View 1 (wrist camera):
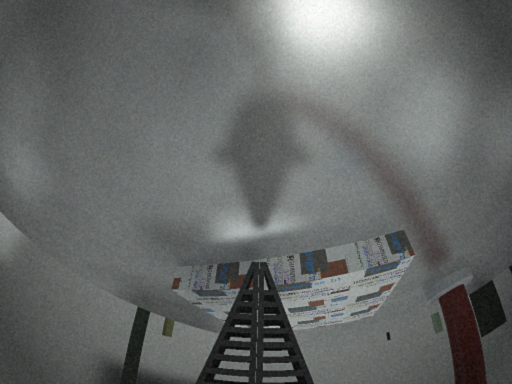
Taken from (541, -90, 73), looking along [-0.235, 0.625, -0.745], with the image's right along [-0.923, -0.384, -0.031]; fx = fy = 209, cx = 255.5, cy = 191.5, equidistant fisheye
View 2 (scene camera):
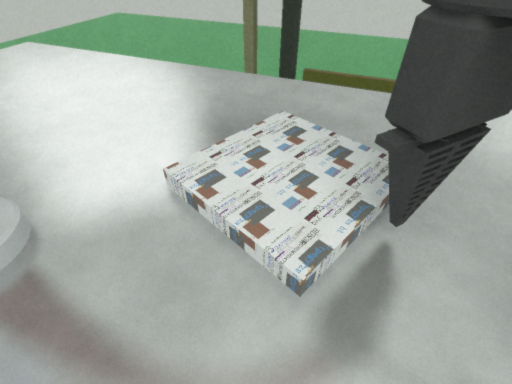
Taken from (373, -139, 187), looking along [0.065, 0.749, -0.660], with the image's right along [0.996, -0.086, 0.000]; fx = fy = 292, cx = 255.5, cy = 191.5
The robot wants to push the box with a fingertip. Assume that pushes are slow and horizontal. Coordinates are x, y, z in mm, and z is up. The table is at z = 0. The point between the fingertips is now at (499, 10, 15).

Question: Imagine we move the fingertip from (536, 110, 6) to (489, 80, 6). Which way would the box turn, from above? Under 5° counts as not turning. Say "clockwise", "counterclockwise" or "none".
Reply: clockwise
